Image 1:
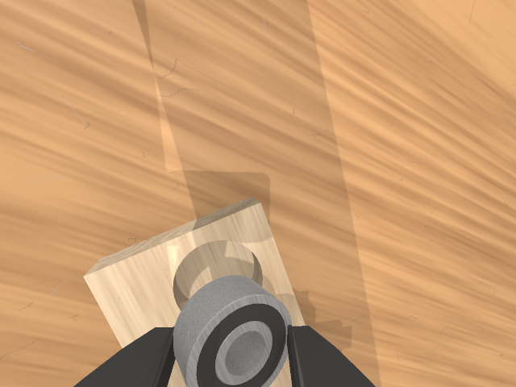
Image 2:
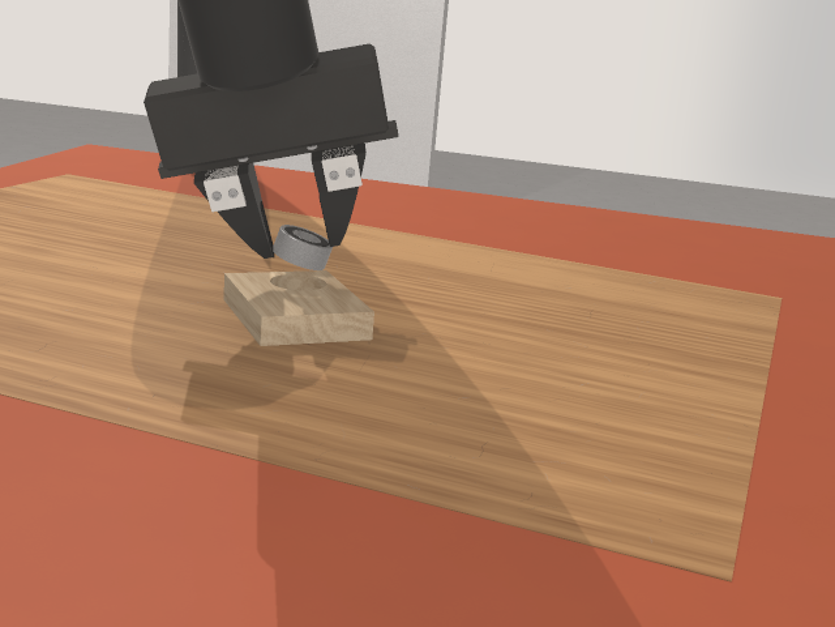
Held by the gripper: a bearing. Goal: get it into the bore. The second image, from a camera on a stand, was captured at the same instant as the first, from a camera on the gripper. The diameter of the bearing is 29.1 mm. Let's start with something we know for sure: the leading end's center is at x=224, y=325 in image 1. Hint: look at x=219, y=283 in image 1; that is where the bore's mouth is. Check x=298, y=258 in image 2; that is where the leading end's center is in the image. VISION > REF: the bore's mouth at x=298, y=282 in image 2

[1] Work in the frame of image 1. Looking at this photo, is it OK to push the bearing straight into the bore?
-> Not yet. Tilt the bearing's rear end 16 degrees to the left and 4 degrees toward the viewer, pivoting on its leading end. Move the bearing 1 mm to the right and 5 mm toward the viewer. Then slide it straight in.
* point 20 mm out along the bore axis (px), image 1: x=228, y=317
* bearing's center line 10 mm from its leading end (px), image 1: x=241, y=346
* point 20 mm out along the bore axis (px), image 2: x=300, y=245
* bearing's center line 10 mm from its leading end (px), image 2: x=305, y=240
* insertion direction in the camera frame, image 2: [-0.09, 0.95, 0.30]
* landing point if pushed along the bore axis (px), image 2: x=297, y=285
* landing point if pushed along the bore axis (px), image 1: x=219, y=299
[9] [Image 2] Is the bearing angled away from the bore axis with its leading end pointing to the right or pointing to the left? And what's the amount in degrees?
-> 17 degrees left
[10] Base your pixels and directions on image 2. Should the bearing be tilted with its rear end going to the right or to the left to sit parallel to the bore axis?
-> left
